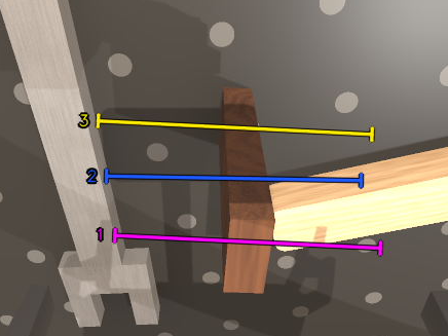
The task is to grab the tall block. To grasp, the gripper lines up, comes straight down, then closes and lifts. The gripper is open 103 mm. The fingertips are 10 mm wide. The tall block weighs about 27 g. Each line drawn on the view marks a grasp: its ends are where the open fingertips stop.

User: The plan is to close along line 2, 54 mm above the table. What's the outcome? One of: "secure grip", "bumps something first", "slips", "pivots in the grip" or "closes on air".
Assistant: secure grip
